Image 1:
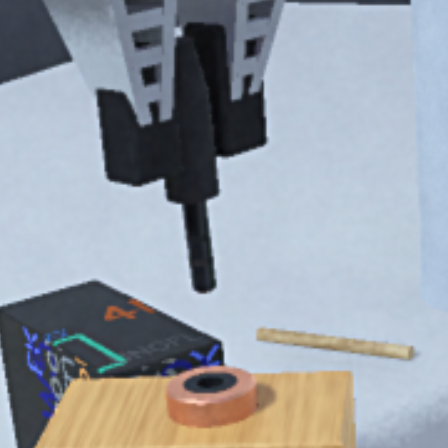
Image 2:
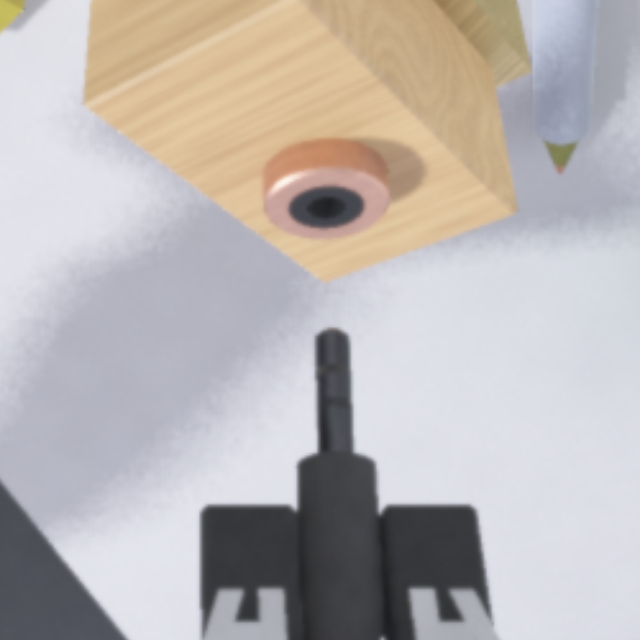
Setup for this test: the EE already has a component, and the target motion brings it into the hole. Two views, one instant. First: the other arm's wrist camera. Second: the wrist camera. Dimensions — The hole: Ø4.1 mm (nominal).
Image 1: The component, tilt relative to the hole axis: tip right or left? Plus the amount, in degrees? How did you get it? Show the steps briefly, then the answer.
Tip at [204, 290]
30 mm back along its center line: [178, 78]
If it were straight, that would be at [184, 77]
The difference has a component of 5.9 px left
At about 7.5 px/mm, that's 5.9 / 7.5 = 0.8 mm
Its tail end leans asin(0.8 / 30) = 2° that way, so its tip points right
Final answer: right, 2°
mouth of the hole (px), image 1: [210, 382]
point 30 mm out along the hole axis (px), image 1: [190, 183]
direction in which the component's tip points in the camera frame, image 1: [0.12, 0.87, 0.47]
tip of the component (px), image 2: [332, 333]
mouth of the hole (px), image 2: [326, 207]
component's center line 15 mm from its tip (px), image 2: [336, 476]
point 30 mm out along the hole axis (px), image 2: [345, 476]
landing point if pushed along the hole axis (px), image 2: [323, 212]
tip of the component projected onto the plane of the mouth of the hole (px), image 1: [214, 384]
